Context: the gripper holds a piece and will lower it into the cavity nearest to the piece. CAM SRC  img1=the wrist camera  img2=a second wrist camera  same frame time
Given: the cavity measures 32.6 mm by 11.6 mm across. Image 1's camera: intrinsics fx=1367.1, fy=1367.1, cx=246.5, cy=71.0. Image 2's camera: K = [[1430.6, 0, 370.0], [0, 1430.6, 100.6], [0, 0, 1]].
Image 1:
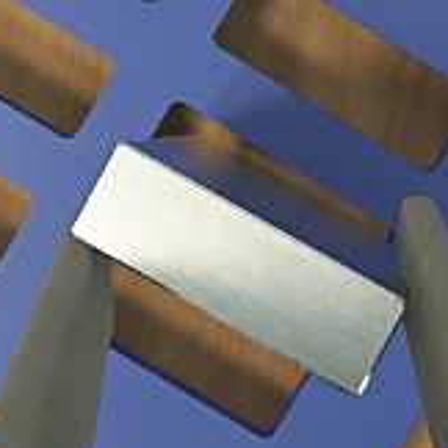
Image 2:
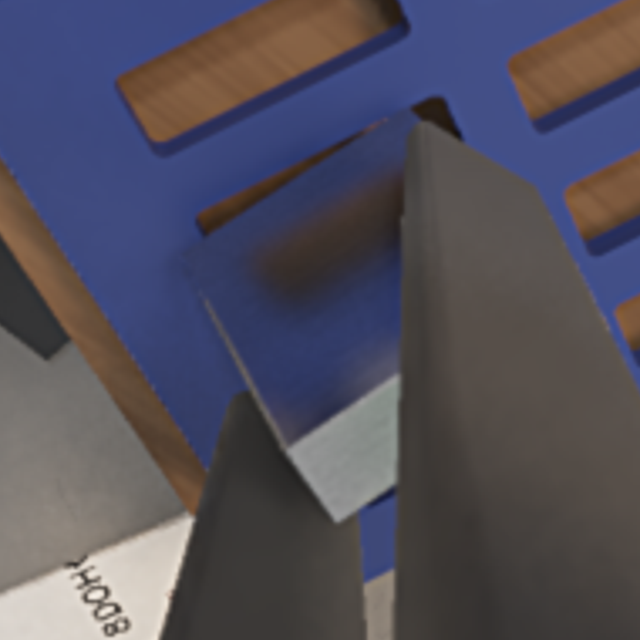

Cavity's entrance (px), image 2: (336, 192)
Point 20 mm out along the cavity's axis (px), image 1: (265, 231)
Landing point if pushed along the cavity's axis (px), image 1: (280, 224)
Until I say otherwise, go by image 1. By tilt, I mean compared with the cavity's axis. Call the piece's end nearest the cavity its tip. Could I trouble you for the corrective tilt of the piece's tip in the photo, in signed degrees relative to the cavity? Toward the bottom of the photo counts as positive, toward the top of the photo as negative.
-4.6°
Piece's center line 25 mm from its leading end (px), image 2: (390, 311)
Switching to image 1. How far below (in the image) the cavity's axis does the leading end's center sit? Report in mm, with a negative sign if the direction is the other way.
2.6
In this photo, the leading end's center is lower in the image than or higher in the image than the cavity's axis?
Lower
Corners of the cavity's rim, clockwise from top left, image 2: (190, 216), (441, 90), (477, 168), (234, 290)
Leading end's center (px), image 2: (313, 210)
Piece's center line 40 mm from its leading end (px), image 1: (237, 266)
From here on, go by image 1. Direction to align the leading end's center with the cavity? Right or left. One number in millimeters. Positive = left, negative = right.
2.1
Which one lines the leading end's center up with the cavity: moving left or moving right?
Left
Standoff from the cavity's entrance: 3.5 mm
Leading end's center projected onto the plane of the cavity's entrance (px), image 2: (308, 197)
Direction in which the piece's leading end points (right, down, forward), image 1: [0.13, 0.03, 0.99]
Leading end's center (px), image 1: (280, 229)
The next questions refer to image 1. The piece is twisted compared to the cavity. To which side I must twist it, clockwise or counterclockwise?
Clockwise
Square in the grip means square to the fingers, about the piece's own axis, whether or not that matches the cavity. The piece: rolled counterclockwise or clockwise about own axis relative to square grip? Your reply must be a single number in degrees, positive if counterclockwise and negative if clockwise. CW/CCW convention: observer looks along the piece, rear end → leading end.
-30.6
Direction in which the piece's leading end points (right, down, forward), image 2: [-0.34, -0.33, 0.88]
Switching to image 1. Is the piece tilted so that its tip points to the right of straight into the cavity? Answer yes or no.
yes
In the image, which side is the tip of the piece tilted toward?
Right
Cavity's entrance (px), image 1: (263, 204)
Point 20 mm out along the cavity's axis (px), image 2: (372, 279)
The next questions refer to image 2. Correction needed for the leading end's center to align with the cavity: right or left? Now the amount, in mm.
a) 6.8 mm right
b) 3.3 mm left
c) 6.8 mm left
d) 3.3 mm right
d
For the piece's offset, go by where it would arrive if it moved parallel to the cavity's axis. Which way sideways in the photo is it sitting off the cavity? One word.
left
